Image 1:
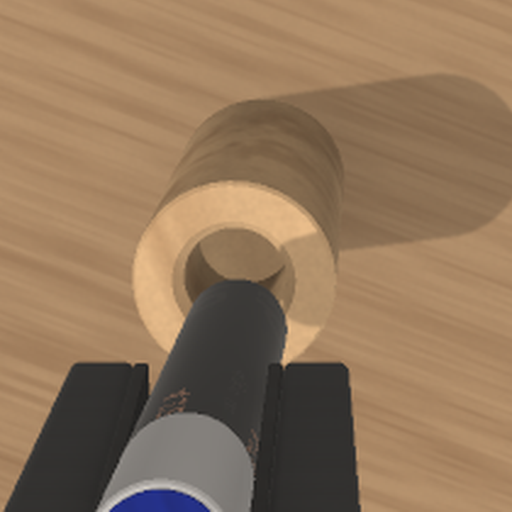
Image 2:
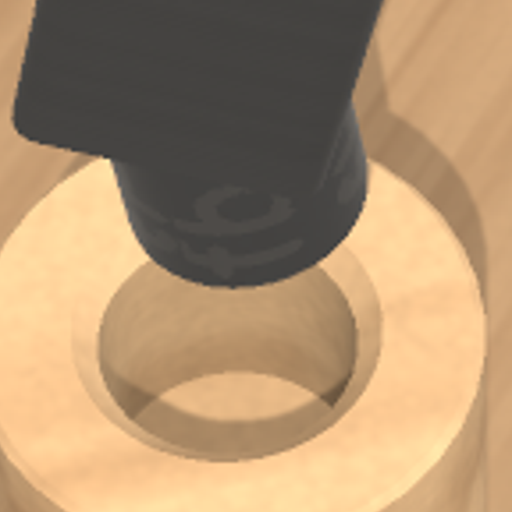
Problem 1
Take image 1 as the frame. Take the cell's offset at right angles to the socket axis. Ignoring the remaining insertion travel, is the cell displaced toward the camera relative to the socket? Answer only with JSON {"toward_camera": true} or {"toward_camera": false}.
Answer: {"toward_camera": false}

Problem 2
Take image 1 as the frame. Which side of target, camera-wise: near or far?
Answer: Far.

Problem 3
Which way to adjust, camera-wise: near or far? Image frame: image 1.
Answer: Near.

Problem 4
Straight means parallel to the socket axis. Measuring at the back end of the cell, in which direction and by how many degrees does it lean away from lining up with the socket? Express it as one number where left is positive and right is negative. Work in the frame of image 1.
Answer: +1.8°

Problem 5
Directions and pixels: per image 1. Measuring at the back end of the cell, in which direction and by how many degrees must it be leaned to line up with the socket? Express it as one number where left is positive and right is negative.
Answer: -1.8°

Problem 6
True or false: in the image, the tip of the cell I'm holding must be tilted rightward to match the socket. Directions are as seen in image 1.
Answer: False

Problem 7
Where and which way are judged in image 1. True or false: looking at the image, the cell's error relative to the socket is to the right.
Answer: True

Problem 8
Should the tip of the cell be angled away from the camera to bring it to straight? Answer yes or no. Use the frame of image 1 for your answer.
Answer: no

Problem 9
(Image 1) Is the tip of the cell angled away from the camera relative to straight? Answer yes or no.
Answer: yes
